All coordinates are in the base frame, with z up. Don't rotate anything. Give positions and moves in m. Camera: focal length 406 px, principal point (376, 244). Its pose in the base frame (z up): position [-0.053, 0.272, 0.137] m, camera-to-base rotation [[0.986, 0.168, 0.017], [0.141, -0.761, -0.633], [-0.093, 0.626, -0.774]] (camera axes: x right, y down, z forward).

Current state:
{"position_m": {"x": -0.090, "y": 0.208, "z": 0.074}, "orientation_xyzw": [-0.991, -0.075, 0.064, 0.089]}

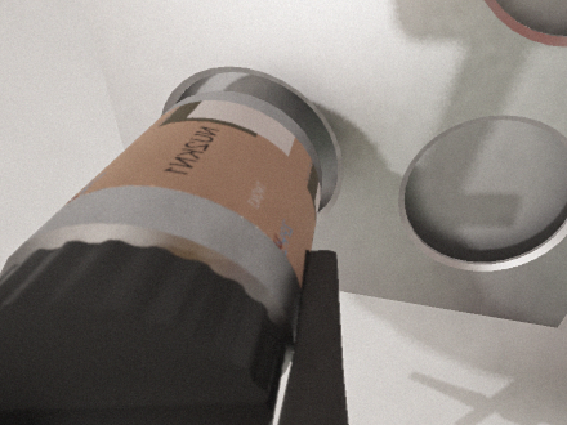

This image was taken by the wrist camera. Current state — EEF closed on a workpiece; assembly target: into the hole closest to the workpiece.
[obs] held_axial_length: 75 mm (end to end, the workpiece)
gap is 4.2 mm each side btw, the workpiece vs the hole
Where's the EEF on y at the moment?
0.208 m
